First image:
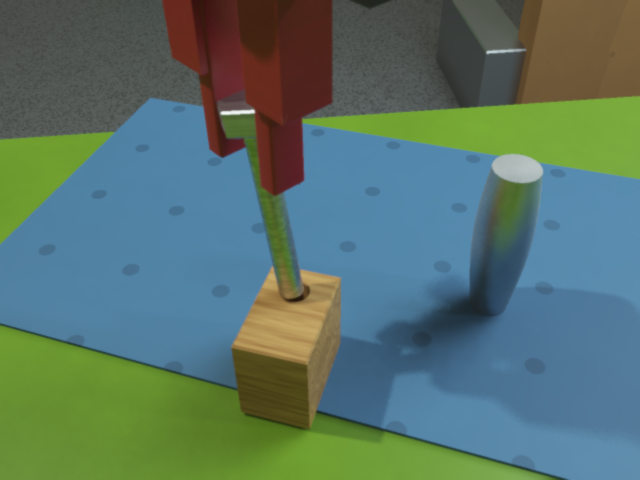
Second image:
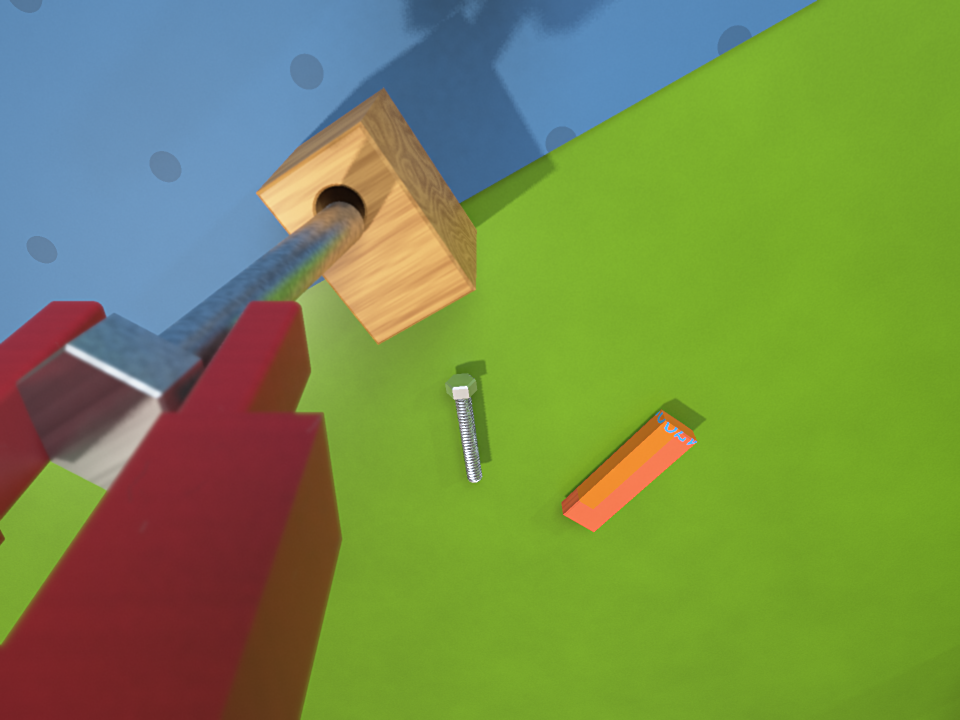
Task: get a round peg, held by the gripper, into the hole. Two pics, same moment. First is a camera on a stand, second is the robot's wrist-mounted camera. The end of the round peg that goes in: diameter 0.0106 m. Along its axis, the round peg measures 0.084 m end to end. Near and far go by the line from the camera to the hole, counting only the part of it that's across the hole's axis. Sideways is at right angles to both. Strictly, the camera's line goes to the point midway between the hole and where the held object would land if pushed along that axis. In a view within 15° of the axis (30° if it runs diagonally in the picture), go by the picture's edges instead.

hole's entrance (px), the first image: [294, 290]
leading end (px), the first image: [291, 291]
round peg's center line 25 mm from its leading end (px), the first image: [280, 240]
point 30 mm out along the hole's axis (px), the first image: [291, 237]
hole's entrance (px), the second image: [339, 210]
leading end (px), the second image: [343, 223]
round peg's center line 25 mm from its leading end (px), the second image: [296, 263]
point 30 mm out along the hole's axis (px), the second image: [313, 259]
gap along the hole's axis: 2 mm
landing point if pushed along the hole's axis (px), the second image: [344, 220]
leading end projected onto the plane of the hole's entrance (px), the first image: [291, 294]

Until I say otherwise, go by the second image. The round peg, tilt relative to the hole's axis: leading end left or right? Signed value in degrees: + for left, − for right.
-11

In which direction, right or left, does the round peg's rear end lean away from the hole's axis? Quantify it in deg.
left, 11°

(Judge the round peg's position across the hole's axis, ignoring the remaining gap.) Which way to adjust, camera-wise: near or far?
Near.

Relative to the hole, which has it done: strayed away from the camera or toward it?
away

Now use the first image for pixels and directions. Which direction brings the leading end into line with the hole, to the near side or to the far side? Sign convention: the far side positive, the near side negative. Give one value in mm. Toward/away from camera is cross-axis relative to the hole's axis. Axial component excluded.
+2
